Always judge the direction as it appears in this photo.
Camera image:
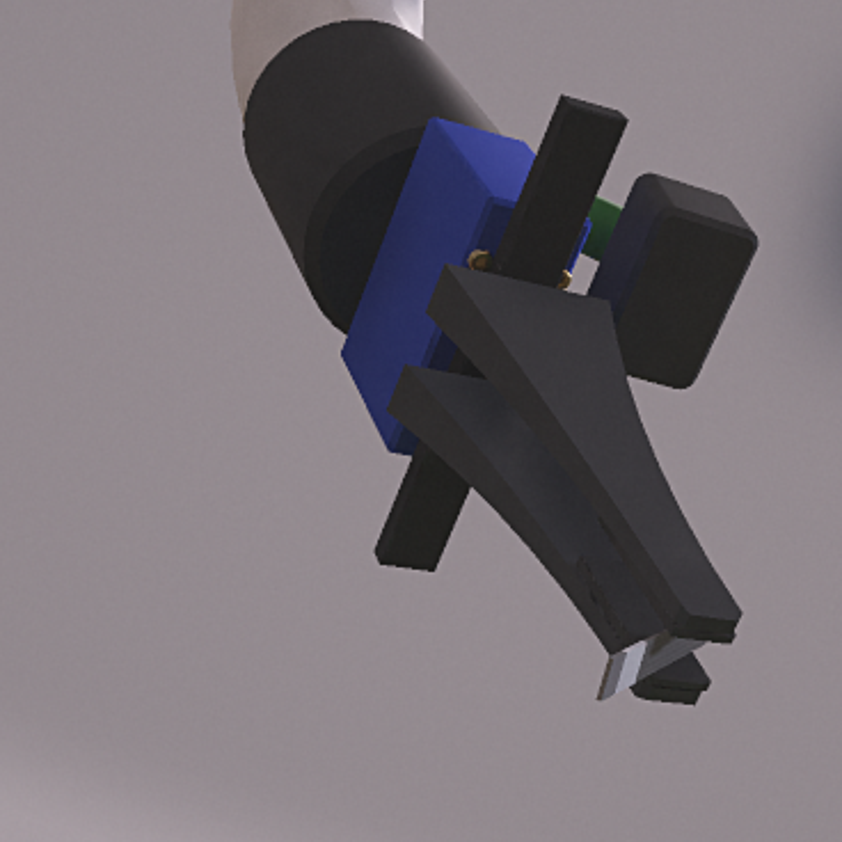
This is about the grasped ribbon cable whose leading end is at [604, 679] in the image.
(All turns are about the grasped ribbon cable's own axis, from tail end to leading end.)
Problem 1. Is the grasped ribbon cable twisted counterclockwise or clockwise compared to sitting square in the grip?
counterclockwise
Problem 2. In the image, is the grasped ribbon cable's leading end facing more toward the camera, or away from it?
toward
